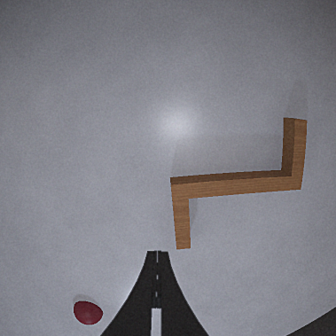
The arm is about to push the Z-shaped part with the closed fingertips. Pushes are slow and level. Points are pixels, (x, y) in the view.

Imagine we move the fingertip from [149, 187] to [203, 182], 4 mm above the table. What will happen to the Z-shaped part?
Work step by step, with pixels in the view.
In the view, it goes mostly right.
The center of mass is at [239, 182].
The push's line passes through the center of mass.
Pushing right, through the center of mass, slides it with almost no turn.
Answer: It slides along with almost no turn.
